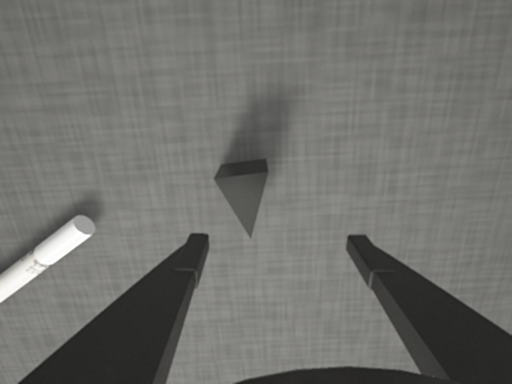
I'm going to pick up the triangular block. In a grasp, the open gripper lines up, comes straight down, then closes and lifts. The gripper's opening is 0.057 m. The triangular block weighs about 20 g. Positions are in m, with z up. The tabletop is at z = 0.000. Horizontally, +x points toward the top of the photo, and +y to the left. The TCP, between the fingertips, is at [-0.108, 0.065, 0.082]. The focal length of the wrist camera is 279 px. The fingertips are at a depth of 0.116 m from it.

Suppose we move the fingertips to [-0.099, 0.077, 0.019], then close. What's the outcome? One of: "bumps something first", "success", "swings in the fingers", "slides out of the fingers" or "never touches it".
success

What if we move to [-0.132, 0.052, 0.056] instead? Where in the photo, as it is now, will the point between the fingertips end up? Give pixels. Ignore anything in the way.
[297, 258]

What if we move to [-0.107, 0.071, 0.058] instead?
[262, 216]

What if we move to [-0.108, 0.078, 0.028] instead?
[248, 197]
